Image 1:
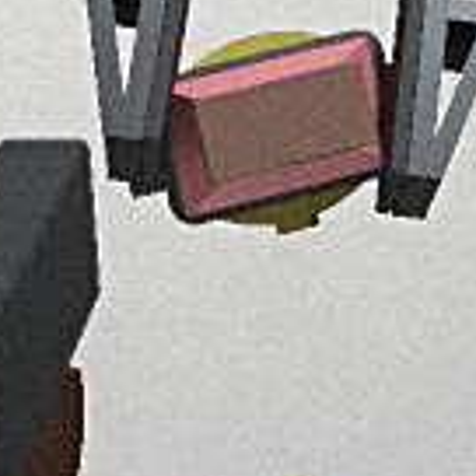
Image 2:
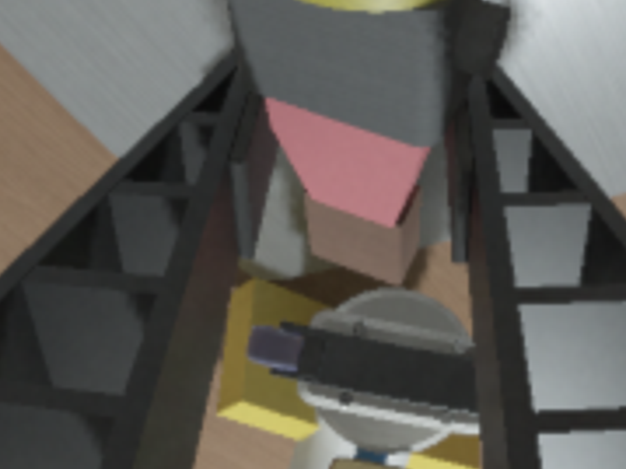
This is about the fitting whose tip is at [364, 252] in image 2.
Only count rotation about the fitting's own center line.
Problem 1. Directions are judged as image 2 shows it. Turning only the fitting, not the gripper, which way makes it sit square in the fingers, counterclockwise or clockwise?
counterclockwise
